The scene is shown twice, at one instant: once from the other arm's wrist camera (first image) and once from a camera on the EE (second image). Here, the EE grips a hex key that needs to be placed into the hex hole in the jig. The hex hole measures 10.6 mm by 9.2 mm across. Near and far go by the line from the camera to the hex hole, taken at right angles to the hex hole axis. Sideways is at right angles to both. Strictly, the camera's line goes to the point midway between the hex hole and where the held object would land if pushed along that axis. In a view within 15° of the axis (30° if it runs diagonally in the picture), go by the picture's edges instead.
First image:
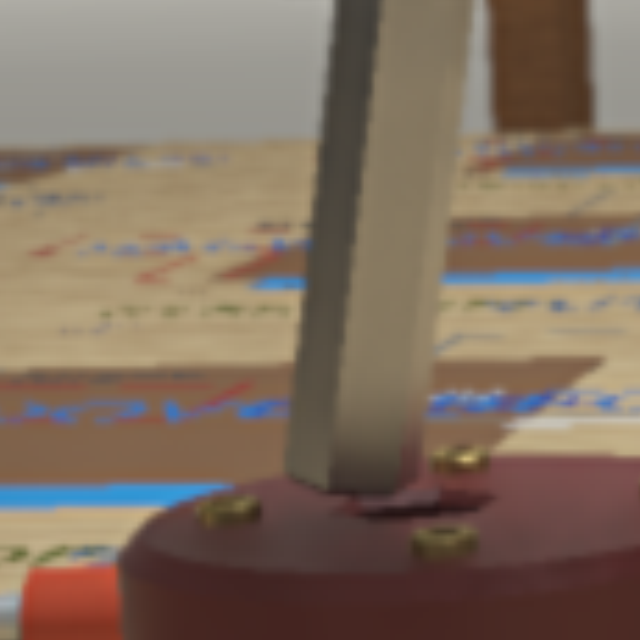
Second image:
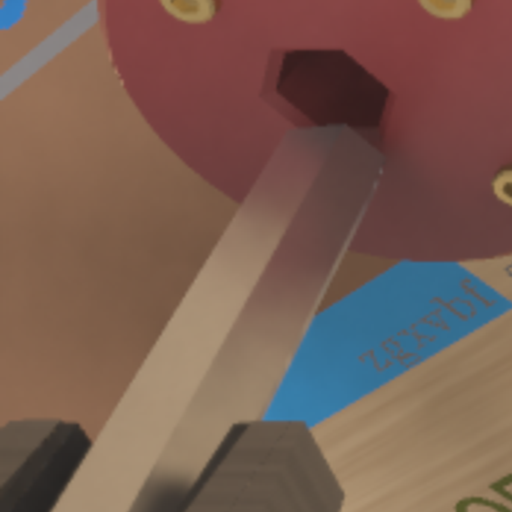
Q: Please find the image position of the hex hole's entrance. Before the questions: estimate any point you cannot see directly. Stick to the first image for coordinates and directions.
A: (414, 504)
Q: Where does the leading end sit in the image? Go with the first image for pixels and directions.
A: (350, 483)
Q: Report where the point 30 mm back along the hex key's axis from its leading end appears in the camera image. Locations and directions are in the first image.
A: (398, 64)
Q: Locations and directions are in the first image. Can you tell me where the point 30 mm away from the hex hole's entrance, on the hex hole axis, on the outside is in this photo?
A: (391, 87)
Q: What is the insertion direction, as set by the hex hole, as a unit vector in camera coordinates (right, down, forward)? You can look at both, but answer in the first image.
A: [0.03, 0.99, 0.12]
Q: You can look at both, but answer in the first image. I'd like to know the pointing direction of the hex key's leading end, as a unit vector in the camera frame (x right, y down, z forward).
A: [-0.14, 0.98, 0.17]
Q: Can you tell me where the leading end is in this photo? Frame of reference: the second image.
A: (333, 160)
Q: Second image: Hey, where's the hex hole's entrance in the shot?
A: (327, 96)
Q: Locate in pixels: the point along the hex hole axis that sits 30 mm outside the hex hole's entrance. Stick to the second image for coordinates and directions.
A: (127, 352)
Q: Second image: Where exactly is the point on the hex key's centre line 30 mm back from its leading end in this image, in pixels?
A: (197, 404)
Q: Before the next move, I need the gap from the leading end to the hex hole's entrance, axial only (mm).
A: 2.4 mm
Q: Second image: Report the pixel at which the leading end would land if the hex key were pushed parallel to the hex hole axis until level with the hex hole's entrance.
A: (346, 142)
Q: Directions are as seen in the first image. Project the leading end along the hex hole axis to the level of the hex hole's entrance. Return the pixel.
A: (352, 517)
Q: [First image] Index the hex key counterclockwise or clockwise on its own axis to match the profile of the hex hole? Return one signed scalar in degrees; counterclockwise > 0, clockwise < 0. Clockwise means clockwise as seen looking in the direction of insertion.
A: +1.1
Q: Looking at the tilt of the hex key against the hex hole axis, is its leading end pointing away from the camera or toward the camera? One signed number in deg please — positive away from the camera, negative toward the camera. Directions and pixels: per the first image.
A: +5.0
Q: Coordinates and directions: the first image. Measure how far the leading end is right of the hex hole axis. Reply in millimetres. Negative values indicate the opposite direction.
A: -4.4
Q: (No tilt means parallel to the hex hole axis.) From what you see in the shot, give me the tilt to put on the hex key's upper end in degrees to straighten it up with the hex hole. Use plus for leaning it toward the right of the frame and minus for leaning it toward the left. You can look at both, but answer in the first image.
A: -9.3°
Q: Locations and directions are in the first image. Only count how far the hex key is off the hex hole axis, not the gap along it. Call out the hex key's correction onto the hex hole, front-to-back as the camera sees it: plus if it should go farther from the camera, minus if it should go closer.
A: +3.4 mm
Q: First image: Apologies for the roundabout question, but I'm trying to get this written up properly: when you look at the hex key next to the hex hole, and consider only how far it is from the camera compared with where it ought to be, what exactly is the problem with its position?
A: It's too close to the camera
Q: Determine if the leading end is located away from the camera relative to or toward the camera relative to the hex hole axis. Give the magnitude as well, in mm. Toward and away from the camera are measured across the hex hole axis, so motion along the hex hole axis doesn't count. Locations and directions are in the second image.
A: away, 4.2 mm
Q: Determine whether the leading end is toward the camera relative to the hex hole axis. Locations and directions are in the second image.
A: no
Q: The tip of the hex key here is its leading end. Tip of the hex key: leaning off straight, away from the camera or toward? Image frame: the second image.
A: Away
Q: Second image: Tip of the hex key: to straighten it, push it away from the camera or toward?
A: Toward
